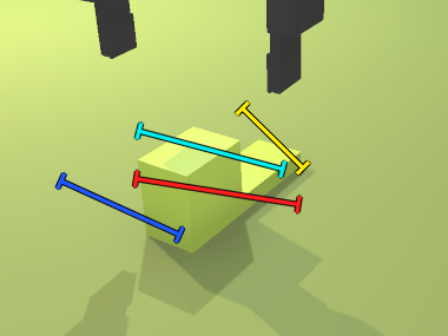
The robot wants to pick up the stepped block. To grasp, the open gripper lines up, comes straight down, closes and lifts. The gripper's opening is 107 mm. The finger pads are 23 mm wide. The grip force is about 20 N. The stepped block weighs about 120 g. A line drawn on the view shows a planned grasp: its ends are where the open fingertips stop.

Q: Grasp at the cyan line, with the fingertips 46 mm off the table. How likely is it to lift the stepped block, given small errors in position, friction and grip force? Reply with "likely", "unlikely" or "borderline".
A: likely
